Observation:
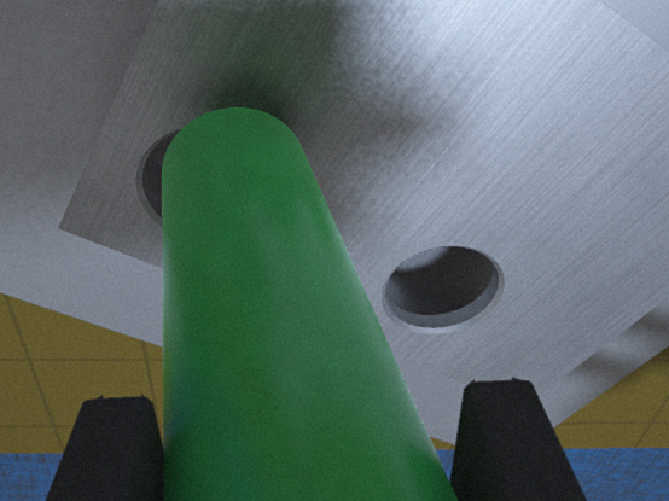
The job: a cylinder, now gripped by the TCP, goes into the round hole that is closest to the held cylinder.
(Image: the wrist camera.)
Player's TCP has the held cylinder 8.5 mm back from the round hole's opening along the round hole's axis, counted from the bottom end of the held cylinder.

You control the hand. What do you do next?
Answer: Tilt the cylinder's rear end 9° left and 6° to the far side, pivoting on its tip. Shift the cylinder 0.41 cm left and 0.99 cm to the far side. Then push it straight in.
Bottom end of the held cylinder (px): (235, 174)
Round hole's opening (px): (209, 189)
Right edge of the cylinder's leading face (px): (304, 180)
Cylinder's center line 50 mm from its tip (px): (288, 419)
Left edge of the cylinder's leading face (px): (162, 168)
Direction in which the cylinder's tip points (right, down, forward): [-0.21, -0.53, 0.82]
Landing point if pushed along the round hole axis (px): (238, 148)
